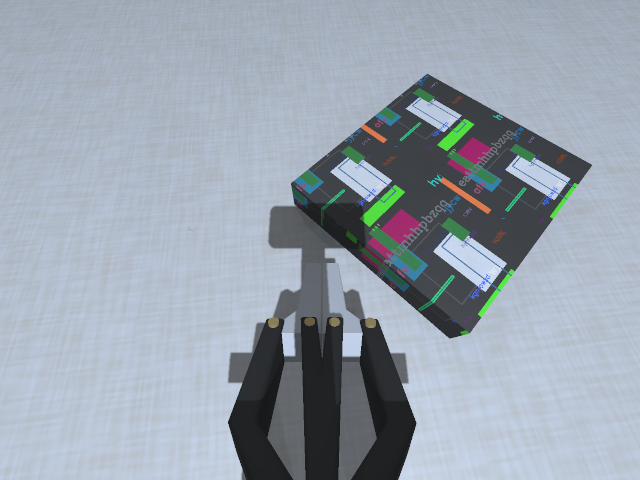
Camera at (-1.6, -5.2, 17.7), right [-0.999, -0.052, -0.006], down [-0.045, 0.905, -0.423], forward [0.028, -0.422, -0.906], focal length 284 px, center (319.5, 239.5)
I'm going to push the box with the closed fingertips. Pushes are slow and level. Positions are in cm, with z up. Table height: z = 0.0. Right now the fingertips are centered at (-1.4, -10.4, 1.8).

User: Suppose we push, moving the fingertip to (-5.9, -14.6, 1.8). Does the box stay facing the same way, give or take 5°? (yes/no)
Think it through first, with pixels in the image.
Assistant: The push goes from (322, 275) to (395, 215).
In the image, it goes mostly right.
The center of mass is at (436, 185). Projected to the push's height, it's at (439, 180).
The push's line passes through the center of mass.
Pushing right, through the center of mass, slides it with almost no turn.
Answer: yes

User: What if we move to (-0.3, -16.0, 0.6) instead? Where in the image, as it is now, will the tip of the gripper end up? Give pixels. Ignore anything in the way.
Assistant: (310, 204)

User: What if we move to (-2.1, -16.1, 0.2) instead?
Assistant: (335, 206)
